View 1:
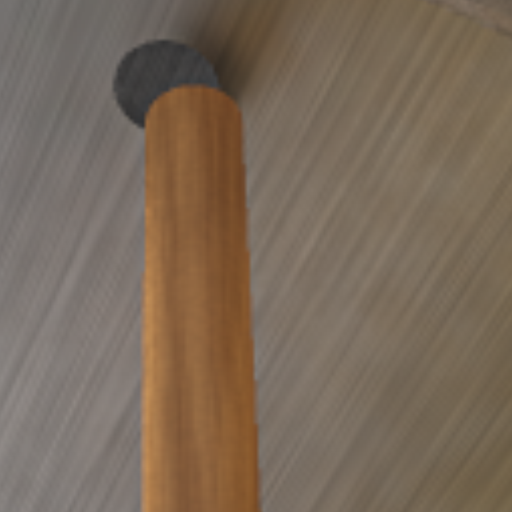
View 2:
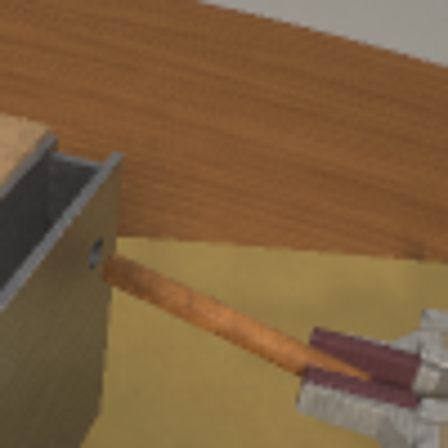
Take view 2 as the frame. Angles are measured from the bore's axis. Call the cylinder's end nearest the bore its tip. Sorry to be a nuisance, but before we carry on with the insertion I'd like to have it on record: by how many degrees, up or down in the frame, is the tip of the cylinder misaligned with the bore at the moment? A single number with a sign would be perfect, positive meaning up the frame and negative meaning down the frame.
+9°
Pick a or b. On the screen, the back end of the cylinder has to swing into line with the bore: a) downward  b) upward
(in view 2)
b
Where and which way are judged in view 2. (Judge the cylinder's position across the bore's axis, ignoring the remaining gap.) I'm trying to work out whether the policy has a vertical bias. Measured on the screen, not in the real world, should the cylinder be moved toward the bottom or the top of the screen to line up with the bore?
Top
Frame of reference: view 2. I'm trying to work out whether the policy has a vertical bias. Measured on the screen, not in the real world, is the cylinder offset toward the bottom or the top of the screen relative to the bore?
Bottom
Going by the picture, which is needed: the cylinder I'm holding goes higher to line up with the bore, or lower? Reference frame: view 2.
higher
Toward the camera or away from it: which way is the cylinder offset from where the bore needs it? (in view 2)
Away
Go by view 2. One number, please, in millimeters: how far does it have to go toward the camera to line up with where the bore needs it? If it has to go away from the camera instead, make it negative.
+1.8 mm
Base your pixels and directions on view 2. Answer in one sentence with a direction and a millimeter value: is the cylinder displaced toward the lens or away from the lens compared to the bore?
It is displaced 1.8 mm away from the lens.
